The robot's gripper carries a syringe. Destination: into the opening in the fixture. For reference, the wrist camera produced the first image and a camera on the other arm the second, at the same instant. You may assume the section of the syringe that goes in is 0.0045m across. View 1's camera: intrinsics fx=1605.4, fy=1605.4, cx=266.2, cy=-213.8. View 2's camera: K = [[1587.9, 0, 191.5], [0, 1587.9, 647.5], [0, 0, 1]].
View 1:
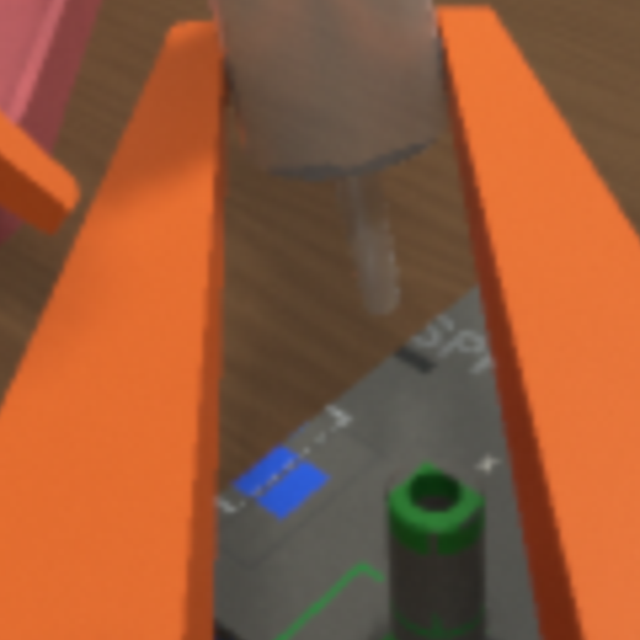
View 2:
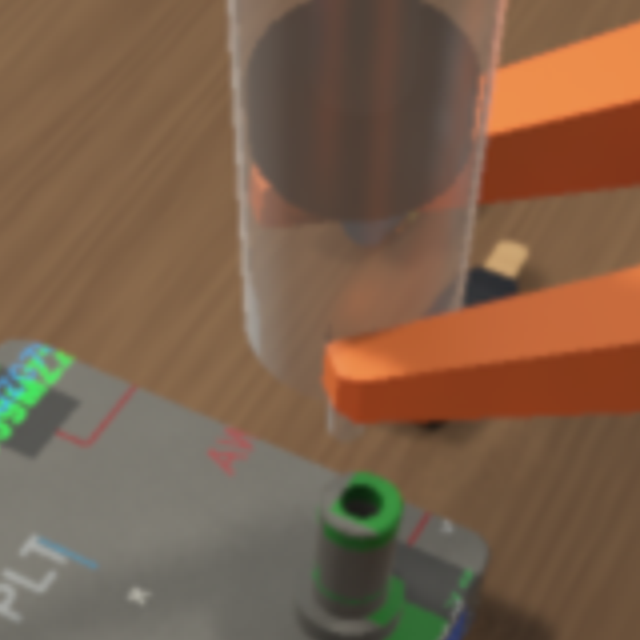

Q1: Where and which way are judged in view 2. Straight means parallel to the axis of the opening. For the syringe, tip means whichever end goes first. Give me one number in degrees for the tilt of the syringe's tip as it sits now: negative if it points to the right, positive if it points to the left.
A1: -2°
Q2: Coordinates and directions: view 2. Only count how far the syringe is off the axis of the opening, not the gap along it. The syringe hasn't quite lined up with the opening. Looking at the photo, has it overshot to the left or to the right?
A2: It has overshot to the left.
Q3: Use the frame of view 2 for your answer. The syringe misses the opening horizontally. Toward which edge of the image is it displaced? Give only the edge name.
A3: left
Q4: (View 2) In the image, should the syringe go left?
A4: No
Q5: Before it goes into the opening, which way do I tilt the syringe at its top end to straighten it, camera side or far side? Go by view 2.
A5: Far side
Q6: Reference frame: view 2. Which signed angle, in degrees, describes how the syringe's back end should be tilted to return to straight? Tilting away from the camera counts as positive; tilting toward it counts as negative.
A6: +9°
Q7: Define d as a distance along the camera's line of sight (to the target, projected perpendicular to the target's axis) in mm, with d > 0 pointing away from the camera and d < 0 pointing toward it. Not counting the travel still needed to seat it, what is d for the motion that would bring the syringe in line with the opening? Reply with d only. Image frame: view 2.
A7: 5.6
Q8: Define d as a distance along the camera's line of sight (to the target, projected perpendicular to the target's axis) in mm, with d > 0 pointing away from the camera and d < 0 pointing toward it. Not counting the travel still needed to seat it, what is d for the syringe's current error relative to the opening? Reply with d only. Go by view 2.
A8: -5.6
